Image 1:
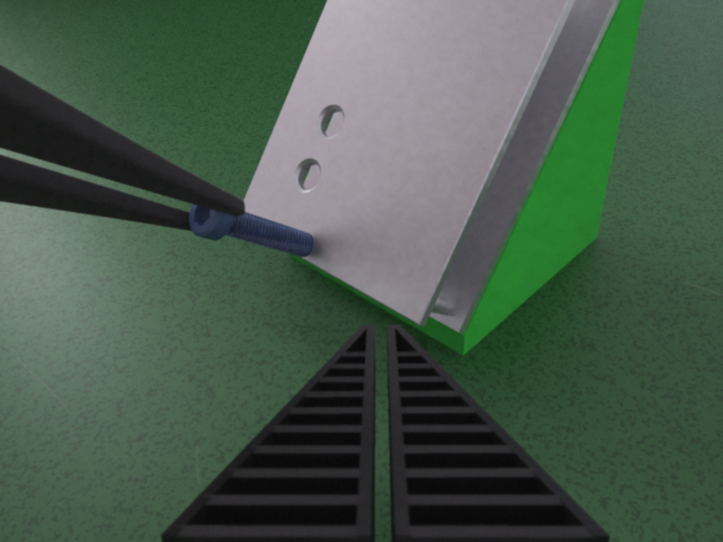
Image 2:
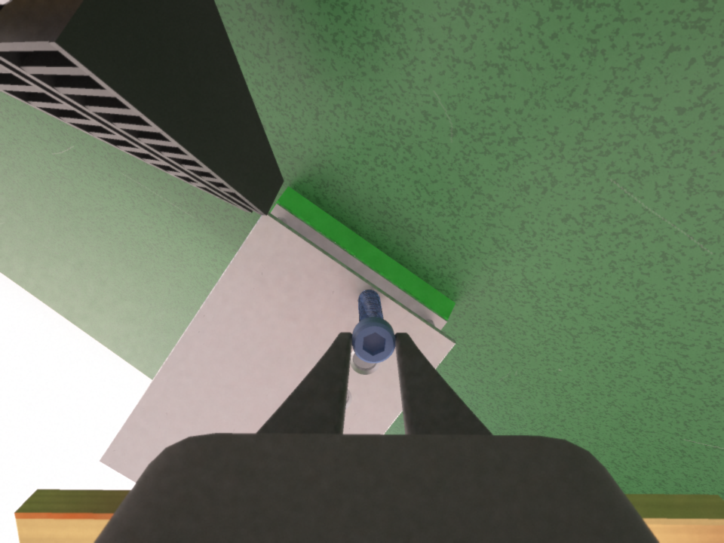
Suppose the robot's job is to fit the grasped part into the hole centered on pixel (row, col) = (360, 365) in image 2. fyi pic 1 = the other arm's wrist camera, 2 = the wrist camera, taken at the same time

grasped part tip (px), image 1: (305, 245)
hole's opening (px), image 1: (307, 175)
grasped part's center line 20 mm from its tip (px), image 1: (259, 230)
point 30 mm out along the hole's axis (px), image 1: (239, 146)
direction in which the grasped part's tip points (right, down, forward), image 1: [0.60, 0.18, 0.78]
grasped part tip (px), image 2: (369, 299)
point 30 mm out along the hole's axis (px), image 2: (363, 397)
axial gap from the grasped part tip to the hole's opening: 1.2 mm
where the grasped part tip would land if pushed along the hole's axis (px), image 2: (369, 298)
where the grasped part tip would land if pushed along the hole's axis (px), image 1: (308, 246)
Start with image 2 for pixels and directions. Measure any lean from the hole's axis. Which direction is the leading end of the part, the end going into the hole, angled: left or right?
left
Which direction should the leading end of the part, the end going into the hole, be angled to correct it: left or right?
right
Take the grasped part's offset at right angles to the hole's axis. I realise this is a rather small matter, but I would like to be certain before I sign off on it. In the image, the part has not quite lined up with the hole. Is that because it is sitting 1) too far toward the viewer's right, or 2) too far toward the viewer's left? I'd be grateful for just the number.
1
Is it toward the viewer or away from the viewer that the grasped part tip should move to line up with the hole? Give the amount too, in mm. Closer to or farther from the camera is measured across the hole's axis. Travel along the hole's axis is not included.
23.4 mm away
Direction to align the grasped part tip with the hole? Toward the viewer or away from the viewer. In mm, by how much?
23.4 mm away
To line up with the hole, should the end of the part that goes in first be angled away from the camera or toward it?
away
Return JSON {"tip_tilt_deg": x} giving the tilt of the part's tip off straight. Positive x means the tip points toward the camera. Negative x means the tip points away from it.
{"tip_tilt_deg": 2}
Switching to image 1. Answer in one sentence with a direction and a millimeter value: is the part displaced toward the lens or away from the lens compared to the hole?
It is displaced 10.6 mm toward the lens.
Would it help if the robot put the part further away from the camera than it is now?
Yes
